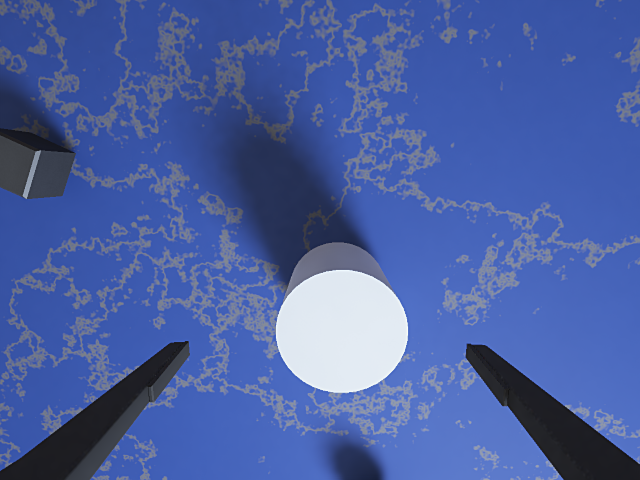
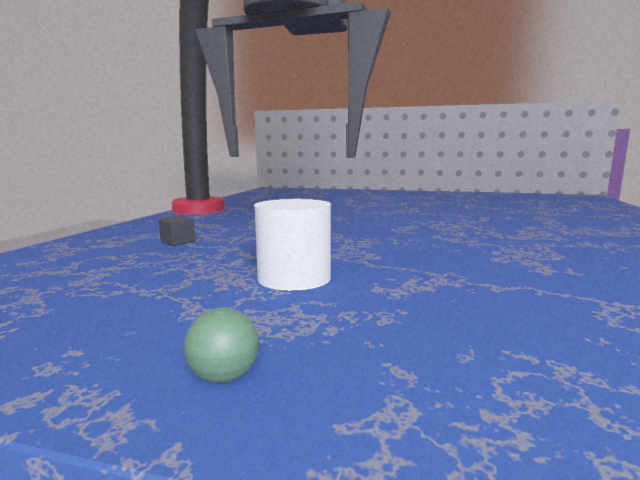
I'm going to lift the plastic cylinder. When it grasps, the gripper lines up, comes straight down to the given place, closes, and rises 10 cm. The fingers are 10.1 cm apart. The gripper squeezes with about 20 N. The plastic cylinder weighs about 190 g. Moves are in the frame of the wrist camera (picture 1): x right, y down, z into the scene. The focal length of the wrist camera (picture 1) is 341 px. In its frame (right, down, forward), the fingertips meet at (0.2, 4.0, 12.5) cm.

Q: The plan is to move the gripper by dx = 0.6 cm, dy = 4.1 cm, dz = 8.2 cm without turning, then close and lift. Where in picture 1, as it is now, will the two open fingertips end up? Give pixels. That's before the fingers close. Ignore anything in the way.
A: (251, 372) and (418, 373)

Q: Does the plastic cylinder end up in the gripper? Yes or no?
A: No

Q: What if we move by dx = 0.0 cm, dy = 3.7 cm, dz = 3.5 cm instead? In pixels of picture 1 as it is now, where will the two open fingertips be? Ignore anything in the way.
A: (217, 404) and (433, 406)

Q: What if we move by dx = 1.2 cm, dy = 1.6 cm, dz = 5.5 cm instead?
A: (251, 345) and (443, 347)

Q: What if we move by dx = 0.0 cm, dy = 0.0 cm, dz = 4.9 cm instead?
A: (226, 317) and (424, 318)

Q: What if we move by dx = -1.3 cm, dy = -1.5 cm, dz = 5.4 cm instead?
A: (204, 287) and (396, 288)

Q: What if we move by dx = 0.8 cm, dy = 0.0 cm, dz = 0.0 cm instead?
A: (210, 347) and (486, 349)

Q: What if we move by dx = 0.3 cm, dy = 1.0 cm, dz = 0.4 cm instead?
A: (200, 371) and (468, 373)

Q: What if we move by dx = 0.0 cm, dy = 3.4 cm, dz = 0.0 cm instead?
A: (189, 439) and (465, 443)
